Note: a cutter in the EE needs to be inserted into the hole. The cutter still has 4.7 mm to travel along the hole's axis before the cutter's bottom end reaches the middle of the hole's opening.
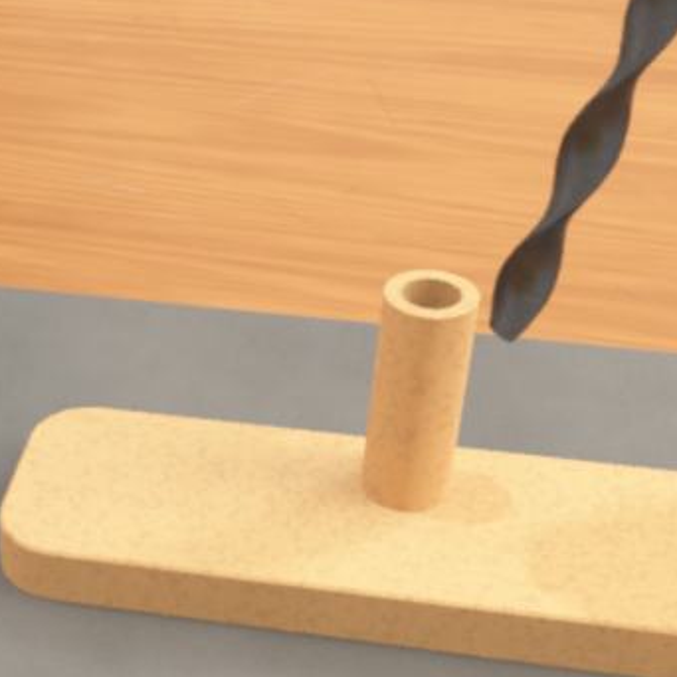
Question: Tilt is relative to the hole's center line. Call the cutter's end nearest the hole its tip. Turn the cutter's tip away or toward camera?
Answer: away
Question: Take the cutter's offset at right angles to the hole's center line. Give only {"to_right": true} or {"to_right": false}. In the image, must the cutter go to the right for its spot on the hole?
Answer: {"to_right": false}
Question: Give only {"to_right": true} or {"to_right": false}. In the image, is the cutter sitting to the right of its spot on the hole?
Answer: {"to_right": true}
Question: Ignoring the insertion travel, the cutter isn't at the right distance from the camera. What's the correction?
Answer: Move it farther from the camera.
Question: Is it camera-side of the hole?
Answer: Yes.
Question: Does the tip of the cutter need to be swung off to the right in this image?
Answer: Yes.
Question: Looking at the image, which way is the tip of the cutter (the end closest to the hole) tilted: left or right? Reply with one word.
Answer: left
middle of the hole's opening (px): [431, 293]
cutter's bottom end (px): [501, 331]
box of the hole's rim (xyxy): [401, 278, 462, 309]
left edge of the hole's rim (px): [401, 290]
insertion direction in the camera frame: [0.02, 0.77, 0.64]
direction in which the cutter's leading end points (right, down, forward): [-0.31, 0.83, 0.47]
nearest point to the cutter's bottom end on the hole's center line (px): [436, 264]
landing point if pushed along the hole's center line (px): [496, 361]
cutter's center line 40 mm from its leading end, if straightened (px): [554, 31]
